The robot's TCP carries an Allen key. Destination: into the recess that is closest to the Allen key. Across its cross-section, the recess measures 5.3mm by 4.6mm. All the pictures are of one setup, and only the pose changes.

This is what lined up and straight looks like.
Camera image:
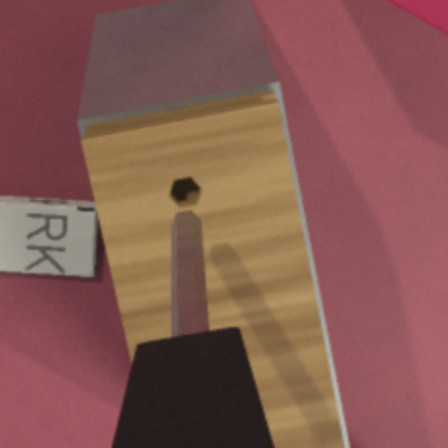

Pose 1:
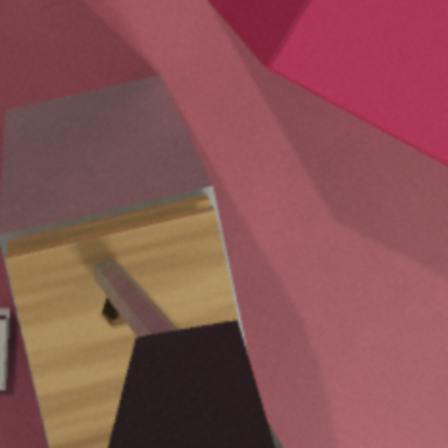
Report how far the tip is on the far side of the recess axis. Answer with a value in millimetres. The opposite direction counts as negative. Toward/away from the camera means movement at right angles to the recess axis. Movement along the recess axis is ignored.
-6

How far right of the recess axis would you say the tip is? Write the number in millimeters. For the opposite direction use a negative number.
-1

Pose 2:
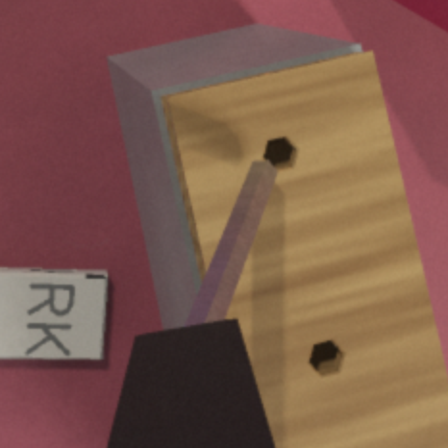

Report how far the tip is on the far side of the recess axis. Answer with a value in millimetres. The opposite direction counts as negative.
-2

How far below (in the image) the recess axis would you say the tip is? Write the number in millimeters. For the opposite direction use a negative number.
+3

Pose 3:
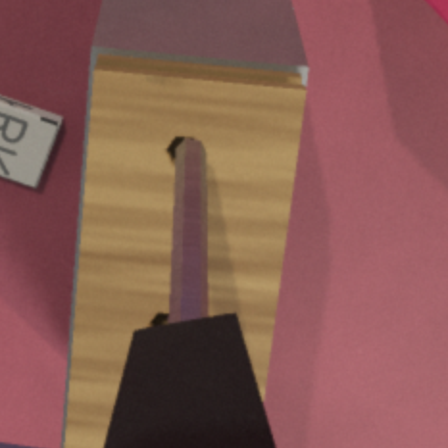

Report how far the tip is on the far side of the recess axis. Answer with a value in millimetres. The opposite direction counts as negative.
-3

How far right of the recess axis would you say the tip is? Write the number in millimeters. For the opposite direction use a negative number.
+1

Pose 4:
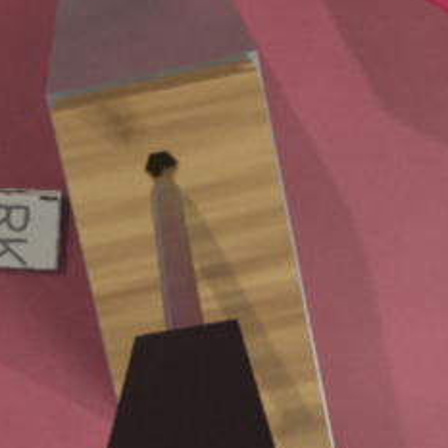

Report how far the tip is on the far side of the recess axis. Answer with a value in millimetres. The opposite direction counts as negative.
+1

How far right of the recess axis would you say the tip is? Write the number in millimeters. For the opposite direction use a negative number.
0

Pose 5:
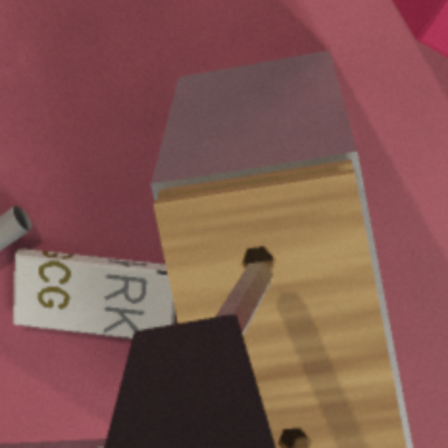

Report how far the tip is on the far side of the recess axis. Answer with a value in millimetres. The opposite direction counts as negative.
-2

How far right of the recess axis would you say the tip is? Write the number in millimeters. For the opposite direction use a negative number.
0

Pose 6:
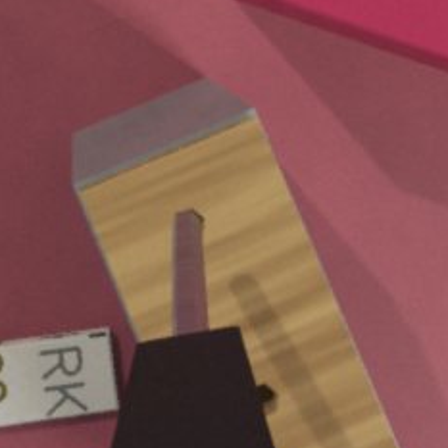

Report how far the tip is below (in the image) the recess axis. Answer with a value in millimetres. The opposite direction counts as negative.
-3

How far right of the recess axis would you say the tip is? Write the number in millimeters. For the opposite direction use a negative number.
-2

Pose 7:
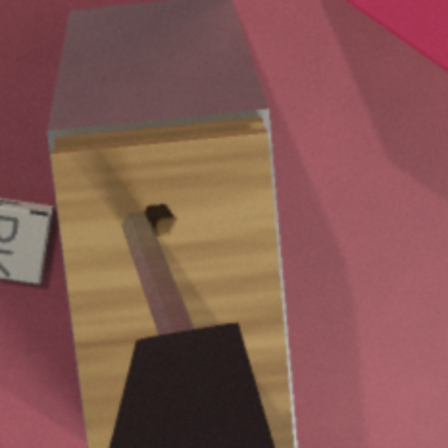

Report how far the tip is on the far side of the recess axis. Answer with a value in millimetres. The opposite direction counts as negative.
0

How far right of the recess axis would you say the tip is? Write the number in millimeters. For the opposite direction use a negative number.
-3
